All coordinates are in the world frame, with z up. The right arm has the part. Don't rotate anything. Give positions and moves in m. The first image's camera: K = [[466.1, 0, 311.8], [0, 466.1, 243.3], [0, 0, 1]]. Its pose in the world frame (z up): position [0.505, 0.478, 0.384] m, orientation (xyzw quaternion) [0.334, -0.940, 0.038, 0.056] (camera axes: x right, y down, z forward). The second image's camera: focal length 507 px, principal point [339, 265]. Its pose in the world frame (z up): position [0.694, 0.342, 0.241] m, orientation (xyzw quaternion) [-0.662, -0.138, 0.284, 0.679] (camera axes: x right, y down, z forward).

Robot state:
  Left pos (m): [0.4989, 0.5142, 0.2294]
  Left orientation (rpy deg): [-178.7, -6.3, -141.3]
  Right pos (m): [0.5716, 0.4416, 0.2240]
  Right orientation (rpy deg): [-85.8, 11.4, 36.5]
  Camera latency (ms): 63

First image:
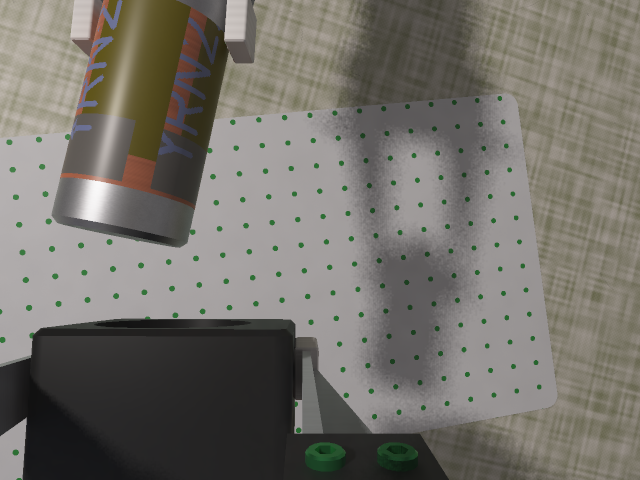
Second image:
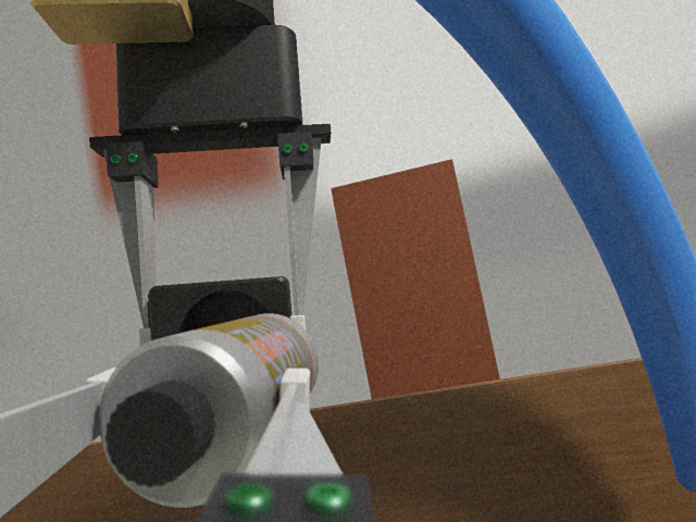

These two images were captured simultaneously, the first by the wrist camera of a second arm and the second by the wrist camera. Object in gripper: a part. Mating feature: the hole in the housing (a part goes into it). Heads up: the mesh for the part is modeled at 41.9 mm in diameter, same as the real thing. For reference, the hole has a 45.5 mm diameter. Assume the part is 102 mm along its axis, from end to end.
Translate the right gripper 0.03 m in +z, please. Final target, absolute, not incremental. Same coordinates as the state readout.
[0.5716, 0.4416, 0.2540]
